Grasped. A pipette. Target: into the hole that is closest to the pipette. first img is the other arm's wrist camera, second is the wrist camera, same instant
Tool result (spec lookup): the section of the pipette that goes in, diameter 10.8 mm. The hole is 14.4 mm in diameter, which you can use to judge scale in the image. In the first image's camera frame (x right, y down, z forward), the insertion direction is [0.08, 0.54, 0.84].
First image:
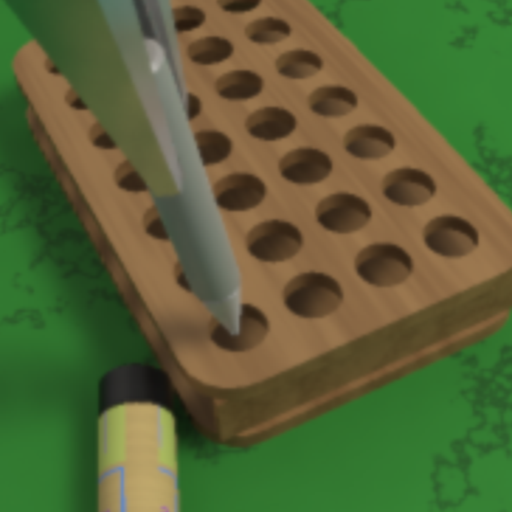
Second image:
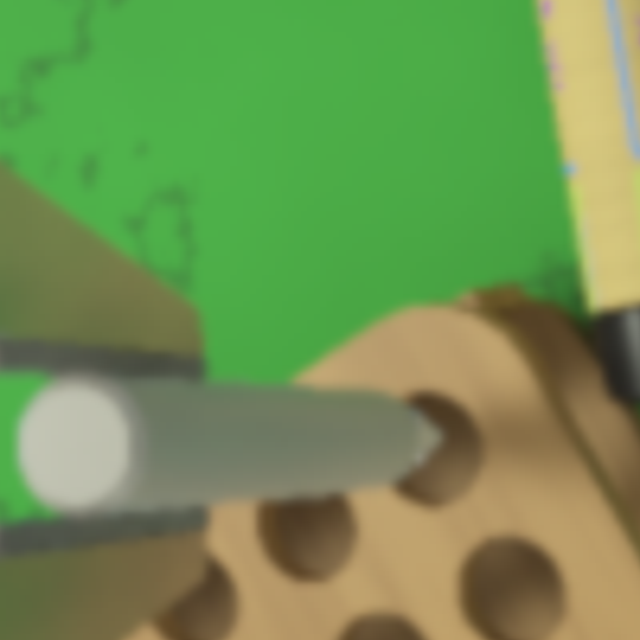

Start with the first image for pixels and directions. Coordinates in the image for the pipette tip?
(234, 331)
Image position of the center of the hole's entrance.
(238, 327)
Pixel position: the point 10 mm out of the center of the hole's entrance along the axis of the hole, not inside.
(235, 300)
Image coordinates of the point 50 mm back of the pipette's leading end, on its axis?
(185, 203)
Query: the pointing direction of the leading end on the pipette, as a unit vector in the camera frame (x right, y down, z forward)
[0.20, 0.44, 0.88]
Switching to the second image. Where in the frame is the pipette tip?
(432, 437)
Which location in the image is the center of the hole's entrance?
(428, 449)
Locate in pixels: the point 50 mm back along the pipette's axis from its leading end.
(274, 441)
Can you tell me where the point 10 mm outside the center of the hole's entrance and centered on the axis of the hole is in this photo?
(393, 460)
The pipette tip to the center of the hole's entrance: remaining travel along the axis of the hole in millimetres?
0.3 mm
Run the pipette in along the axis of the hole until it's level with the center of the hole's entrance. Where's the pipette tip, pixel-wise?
(433, 437)
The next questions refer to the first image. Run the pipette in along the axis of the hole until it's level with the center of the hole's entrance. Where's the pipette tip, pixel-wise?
(234, 331)
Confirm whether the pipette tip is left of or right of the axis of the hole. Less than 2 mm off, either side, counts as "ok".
ok
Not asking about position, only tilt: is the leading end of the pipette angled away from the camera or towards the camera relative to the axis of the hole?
away
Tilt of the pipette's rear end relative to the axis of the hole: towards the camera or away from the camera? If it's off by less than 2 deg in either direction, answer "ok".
towards
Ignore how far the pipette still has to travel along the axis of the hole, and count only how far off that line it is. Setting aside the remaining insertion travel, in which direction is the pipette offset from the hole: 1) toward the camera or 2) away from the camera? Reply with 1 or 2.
1
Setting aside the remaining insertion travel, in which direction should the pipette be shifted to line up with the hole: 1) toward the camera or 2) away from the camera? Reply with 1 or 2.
2
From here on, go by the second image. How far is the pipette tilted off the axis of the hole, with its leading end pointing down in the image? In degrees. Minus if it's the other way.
+5
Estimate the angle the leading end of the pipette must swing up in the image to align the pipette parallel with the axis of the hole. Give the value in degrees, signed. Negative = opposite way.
+5
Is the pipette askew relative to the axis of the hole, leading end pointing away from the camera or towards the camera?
away
